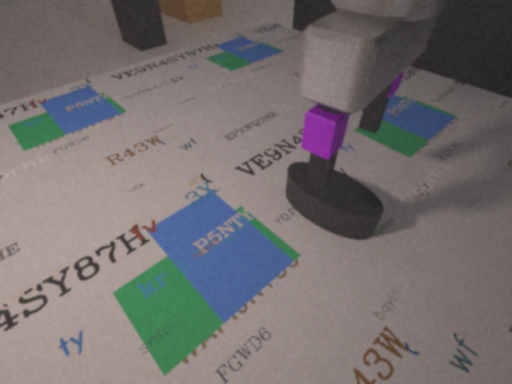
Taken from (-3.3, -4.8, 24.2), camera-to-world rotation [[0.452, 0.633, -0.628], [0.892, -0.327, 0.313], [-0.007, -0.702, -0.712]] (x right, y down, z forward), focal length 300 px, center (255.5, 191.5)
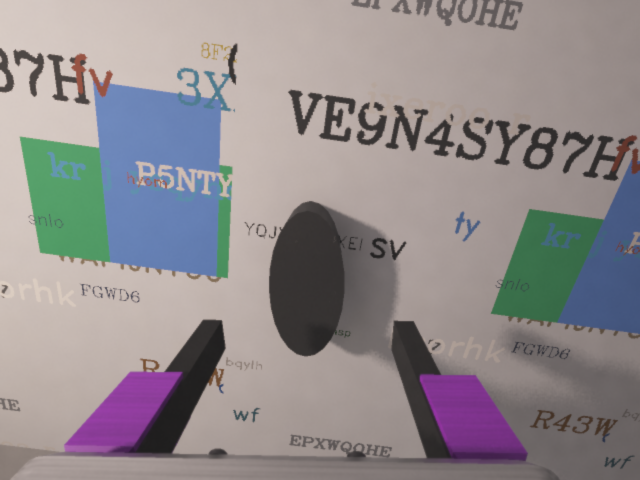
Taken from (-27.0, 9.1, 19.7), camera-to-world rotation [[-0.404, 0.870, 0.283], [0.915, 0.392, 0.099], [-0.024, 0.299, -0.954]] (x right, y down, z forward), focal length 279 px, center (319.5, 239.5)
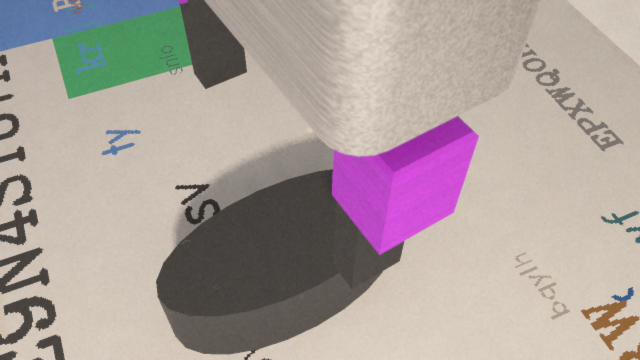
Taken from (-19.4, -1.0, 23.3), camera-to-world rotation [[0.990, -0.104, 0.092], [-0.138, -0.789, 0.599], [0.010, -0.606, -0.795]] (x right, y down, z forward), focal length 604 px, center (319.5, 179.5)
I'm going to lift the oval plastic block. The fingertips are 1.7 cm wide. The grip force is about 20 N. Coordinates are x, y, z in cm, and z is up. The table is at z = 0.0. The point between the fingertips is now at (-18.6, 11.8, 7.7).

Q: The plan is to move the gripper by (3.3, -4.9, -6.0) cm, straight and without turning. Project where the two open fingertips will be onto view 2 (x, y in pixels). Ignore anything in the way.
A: (175, 293) and (291, 294)

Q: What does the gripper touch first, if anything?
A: The oval plastic block

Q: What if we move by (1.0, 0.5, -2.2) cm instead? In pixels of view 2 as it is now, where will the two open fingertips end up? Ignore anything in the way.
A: (239, 327) and (383, 328)

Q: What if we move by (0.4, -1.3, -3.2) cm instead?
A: (221, 298) and (358, 299)

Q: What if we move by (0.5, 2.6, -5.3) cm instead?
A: (283, 305) and (405, 306)

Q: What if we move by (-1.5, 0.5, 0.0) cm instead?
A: (243, 313) and (416, 313)

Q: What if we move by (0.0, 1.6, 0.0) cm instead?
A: (253, 344) and (420, 346)

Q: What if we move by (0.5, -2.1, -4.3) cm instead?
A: (214, 286) and (344, 286)

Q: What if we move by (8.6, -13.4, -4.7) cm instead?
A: (31, 318) and (149, 319)

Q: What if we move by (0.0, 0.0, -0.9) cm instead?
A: (230, 323) and (388, 324)
